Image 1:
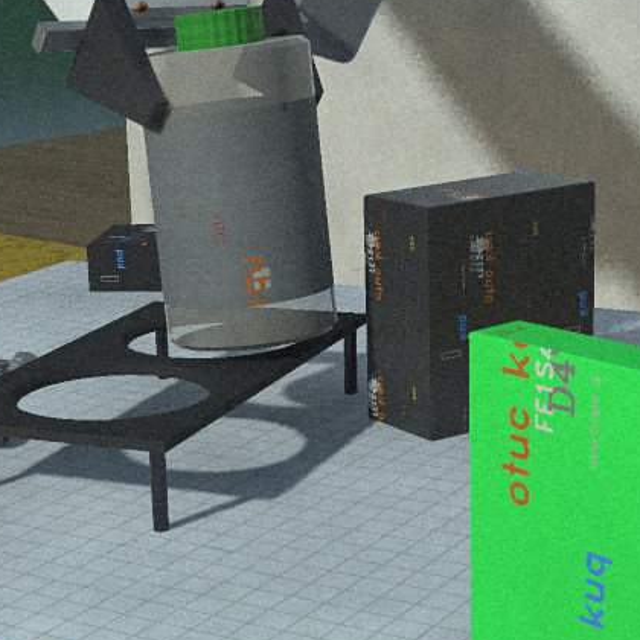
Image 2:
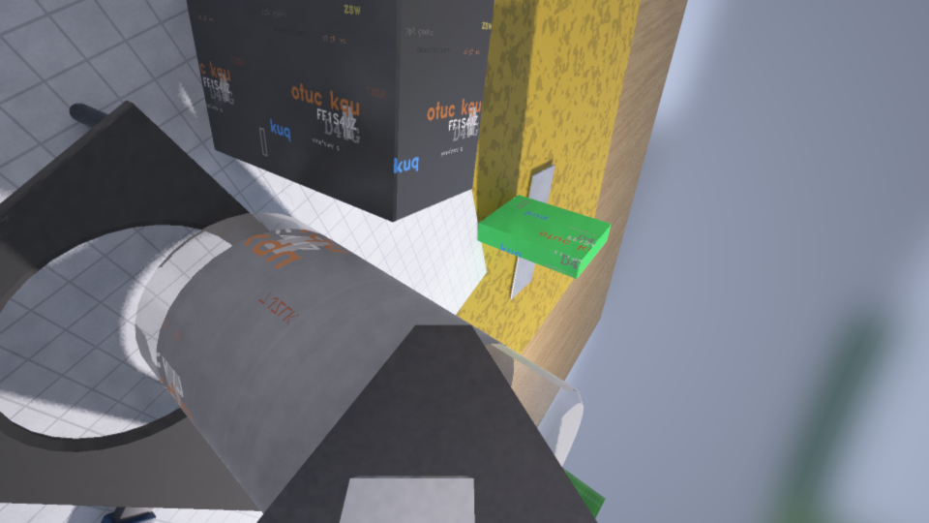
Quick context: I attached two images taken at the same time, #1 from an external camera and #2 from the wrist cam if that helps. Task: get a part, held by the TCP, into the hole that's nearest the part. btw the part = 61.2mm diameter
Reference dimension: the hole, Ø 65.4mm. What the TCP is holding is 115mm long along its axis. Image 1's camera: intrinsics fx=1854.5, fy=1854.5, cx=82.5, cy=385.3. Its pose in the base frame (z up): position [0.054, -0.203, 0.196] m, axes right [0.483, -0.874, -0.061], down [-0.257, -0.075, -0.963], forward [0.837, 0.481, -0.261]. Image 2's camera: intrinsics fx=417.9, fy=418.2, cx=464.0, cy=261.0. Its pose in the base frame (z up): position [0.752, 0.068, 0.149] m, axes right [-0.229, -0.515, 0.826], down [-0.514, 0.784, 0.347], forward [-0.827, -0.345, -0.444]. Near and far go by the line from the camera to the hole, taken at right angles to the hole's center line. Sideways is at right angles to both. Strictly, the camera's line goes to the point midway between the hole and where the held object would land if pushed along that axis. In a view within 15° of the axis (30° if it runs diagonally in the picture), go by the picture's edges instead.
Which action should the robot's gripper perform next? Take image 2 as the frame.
Tilt the part's tail end 5° toward the top of the picture, pivoting on its leading end. Shift the part 22.8 mm toward the bottom of the picture and 10.2 mm toward the viewer. Then push it straight in.
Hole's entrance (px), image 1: [214, 334]
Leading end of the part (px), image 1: [253, 333]
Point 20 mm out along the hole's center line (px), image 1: [211, 282]
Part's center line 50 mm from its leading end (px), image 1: [238, 196]
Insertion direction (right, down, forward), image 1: [0.06, 0.96, 0.26]
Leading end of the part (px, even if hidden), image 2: [247, 299]
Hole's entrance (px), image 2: [155, 336]
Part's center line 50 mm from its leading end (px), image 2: [345, 384]
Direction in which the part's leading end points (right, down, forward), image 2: [-0.78, -0.40, 0.49]
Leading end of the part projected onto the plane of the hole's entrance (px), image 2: [238, 294]
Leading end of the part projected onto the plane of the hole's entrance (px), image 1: [253, 346]
